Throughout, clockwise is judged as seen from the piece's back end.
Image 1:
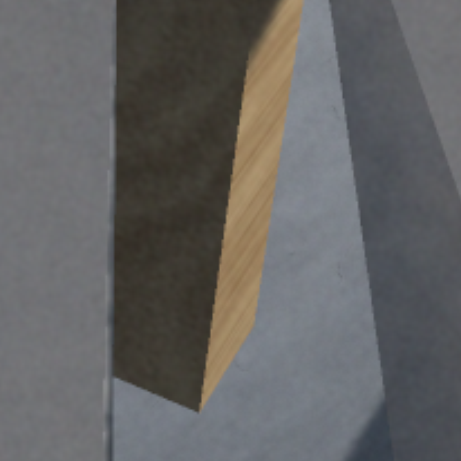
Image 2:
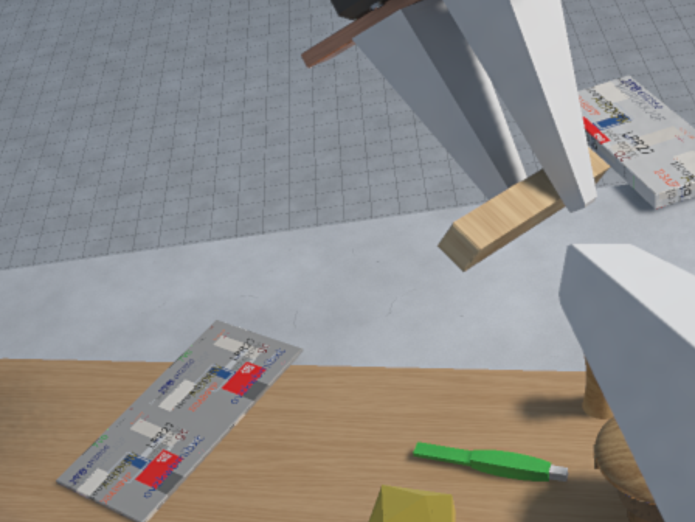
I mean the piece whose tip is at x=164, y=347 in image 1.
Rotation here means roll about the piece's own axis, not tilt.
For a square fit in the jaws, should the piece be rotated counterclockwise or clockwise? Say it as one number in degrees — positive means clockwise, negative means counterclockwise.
-26
